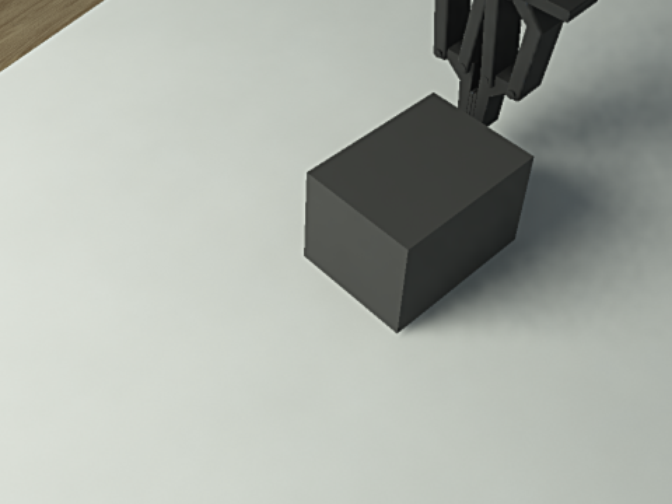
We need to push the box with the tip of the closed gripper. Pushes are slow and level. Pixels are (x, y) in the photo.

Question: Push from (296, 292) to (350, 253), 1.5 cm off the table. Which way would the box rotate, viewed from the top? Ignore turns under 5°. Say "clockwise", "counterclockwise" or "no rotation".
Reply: no rotation
